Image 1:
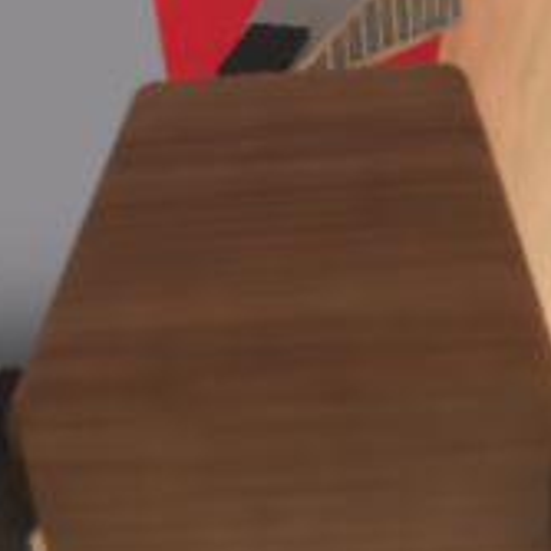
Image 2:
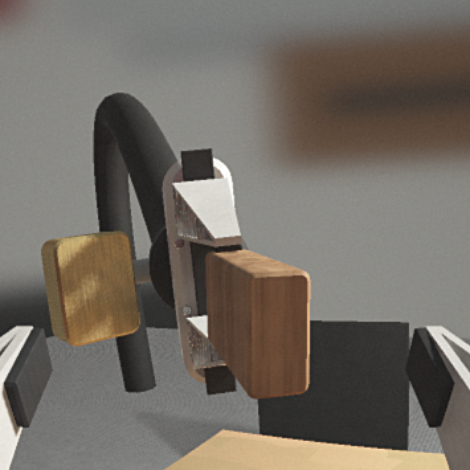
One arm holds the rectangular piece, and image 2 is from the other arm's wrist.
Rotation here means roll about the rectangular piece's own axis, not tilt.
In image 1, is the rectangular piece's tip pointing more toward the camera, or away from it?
Away
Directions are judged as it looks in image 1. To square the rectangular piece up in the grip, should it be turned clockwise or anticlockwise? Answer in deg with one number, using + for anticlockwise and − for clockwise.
-4
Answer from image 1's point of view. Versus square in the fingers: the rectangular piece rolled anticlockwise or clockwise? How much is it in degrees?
4° anticlockwise
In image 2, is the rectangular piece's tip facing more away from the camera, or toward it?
Toward
